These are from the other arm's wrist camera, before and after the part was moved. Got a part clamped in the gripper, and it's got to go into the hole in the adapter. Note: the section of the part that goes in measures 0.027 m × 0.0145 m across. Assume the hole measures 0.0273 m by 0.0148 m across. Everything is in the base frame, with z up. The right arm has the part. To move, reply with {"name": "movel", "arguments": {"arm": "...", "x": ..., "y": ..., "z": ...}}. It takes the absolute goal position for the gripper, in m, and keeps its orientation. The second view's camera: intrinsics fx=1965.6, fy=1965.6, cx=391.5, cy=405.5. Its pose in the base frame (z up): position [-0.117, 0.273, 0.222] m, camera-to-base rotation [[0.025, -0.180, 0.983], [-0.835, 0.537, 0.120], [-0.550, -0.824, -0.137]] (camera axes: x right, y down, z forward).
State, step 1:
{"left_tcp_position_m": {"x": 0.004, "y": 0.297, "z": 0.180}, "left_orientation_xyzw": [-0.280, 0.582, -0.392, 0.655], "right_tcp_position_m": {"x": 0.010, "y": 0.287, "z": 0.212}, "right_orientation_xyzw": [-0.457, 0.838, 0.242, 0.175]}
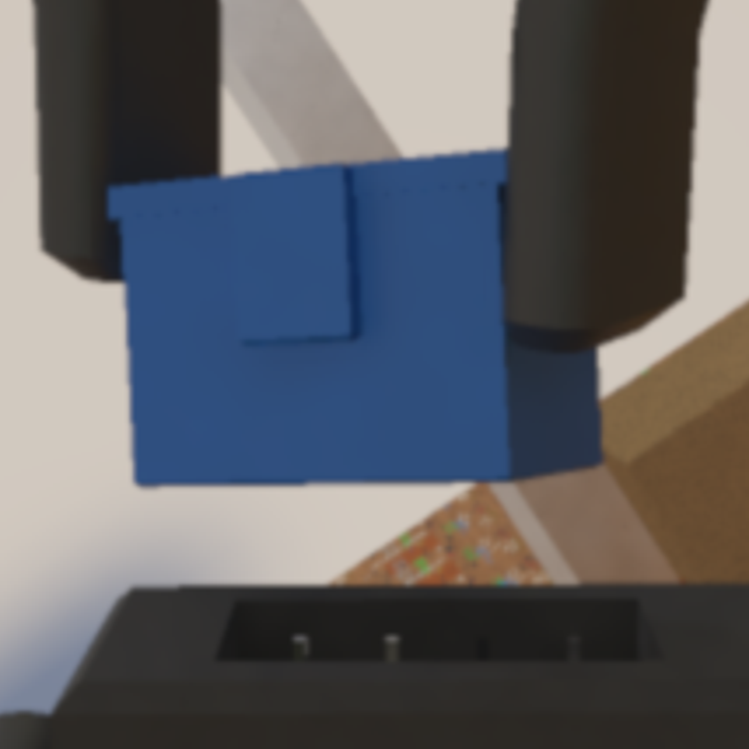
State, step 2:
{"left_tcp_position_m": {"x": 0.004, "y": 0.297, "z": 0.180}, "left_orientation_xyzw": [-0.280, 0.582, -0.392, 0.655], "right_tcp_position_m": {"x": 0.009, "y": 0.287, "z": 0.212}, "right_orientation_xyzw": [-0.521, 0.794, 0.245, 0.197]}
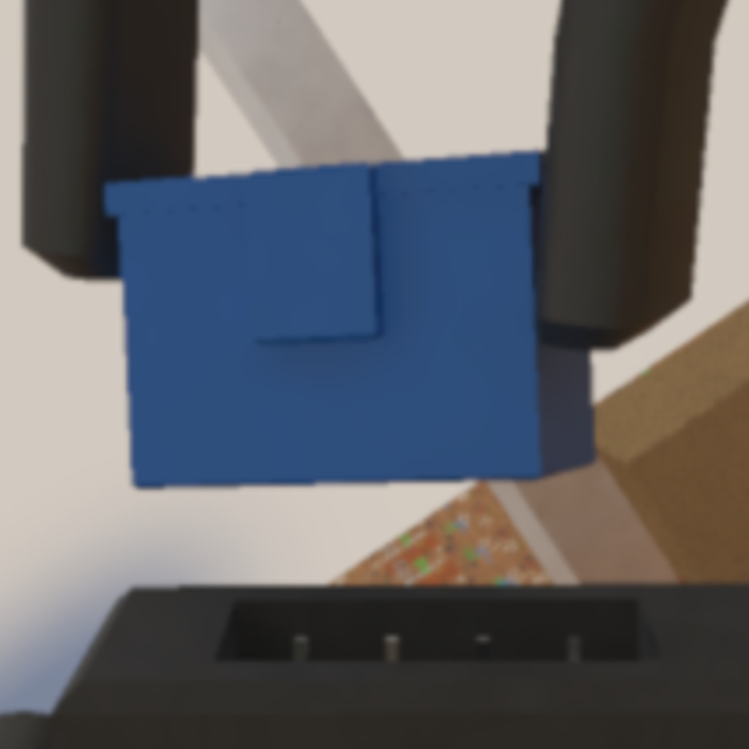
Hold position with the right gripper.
{"name": "movel", "arguments": {"arm": "right", "x": 0.009, "y": 0.287, "z": 0.212}}
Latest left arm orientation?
[-0.280, 0.582, -0.392, 0.655]
